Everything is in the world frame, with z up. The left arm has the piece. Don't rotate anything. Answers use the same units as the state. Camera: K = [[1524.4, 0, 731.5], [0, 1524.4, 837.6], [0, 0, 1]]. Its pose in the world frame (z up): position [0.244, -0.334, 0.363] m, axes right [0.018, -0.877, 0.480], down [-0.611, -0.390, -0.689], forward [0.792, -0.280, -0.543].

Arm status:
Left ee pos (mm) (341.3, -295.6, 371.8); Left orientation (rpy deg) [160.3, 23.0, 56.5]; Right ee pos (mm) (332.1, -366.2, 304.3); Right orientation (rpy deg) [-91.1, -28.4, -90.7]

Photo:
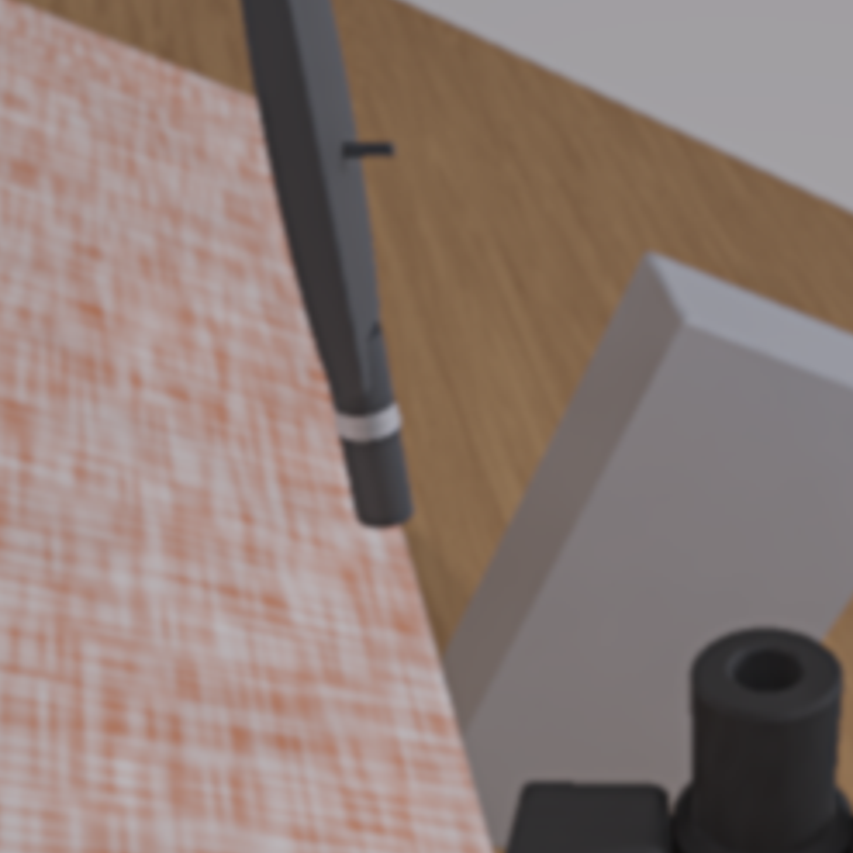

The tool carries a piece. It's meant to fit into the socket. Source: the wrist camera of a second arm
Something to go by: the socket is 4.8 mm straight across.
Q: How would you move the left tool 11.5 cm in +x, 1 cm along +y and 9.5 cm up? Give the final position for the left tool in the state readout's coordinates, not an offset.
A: (456.3, -285.6, 466.8)
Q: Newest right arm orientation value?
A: [-91.1, -28.4, -90.7]
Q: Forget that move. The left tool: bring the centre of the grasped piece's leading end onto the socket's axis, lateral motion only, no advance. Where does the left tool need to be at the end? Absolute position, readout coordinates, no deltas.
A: (324.3, -321.3, 383.8)
